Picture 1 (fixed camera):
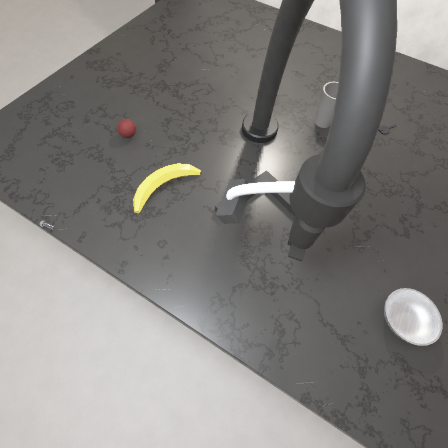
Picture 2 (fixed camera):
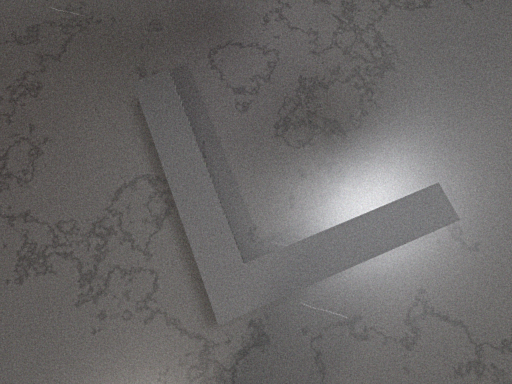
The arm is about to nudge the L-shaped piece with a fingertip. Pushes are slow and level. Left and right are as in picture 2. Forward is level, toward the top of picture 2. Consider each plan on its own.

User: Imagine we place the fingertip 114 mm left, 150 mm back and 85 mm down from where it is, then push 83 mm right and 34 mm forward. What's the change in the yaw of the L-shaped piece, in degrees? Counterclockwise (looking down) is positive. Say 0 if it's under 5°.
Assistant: -22

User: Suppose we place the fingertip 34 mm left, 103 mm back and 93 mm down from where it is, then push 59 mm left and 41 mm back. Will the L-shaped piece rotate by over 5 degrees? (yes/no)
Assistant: yes

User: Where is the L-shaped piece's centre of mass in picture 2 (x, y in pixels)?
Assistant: [260, 211]

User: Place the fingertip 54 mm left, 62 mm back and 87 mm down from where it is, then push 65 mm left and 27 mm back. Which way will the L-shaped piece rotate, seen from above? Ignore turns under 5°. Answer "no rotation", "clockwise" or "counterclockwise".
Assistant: counterclockwise

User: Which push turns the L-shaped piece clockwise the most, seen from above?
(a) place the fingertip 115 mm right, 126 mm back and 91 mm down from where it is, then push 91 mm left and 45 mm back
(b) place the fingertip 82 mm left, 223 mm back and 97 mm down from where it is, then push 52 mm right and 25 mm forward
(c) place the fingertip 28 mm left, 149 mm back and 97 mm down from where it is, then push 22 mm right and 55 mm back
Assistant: (a)

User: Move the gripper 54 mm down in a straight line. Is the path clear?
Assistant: Yes.

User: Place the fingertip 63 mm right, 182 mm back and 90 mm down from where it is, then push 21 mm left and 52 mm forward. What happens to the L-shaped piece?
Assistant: It slides, and turns counterclockwise by about 20° (seen from above).

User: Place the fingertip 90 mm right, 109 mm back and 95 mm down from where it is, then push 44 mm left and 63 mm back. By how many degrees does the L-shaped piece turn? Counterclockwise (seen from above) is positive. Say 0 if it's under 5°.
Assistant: -19

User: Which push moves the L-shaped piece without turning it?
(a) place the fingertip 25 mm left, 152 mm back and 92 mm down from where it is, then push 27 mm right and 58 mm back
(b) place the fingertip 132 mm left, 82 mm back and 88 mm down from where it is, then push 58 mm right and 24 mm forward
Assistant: (a)

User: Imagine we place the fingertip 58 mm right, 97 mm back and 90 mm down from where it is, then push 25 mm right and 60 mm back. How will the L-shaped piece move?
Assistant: It slides, and turns clockwise by about 15° (seen from above).
